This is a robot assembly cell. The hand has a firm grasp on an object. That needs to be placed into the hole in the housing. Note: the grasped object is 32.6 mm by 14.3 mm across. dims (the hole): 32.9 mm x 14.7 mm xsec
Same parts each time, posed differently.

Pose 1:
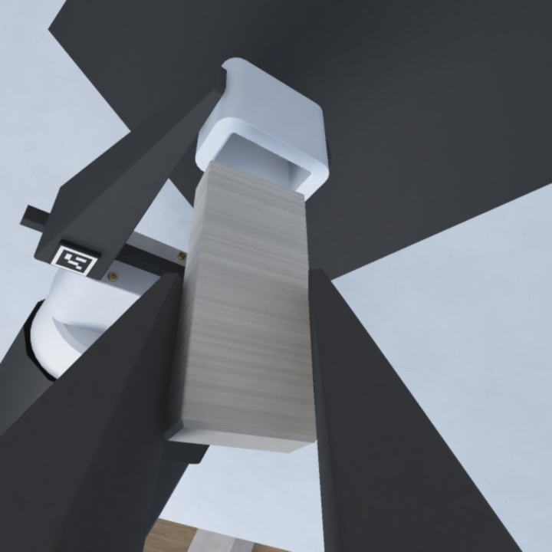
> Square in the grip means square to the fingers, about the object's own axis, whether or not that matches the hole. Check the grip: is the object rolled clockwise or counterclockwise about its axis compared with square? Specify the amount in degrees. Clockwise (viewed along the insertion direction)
Clockwise, 29.6°
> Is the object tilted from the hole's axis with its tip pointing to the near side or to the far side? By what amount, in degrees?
0.0°
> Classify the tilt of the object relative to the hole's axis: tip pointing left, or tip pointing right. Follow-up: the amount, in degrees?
0.0°

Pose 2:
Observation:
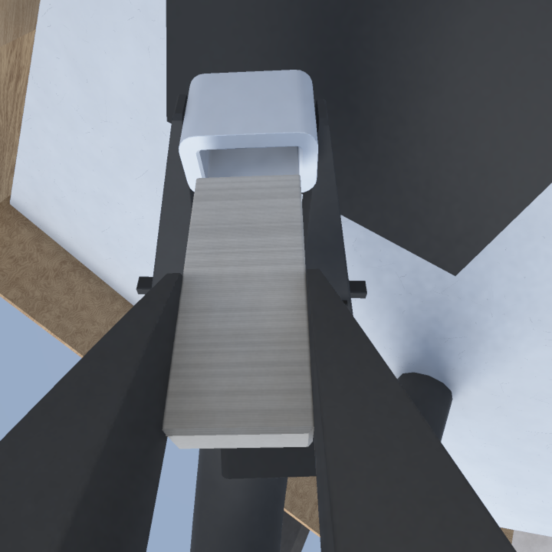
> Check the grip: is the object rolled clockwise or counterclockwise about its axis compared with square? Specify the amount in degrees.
0.0°
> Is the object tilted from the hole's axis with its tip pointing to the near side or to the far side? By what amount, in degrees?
0.0°
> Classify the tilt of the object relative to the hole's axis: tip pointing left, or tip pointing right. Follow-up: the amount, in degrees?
0.0°

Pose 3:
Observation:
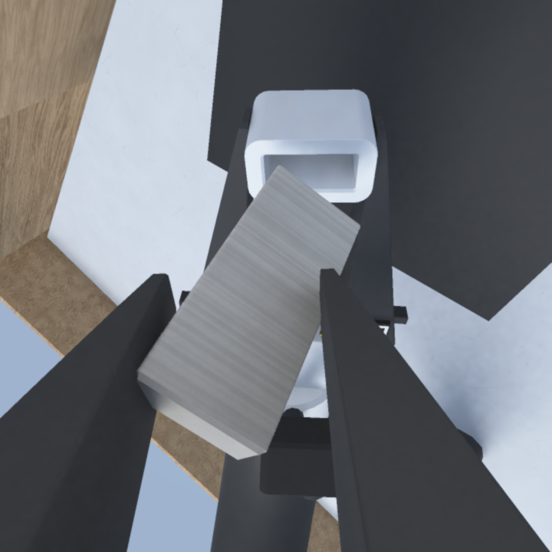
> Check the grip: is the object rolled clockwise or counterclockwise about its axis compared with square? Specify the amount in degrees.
Clockwise, 31.7°
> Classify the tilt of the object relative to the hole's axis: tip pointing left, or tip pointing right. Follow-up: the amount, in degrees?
Right, 19.1°

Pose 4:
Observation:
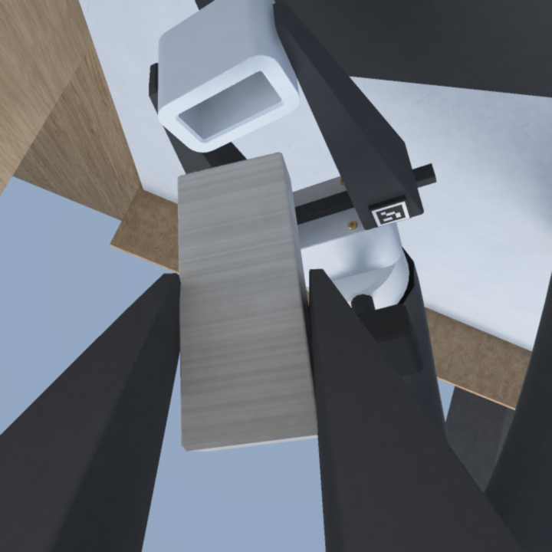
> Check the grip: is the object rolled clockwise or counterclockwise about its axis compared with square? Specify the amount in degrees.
Counterclockwise, 10.8°
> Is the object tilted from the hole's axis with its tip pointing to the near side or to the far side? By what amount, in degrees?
0.0°
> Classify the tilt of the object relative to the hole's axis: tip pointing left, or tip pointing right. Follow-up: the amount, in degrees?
0.0°

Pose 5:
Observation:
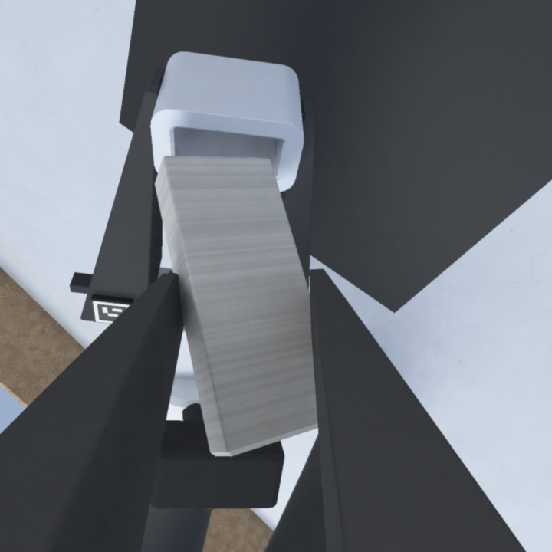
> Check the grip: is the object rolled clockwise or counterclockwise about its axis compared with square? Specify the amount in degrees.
Clockwise, 26.7°
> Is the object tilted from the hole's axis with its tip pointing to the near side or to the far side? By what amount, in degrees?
Near side, 19.2°
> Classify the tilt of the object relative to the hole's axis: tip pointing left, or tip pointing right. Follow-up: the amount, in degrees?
Left, 17.6°
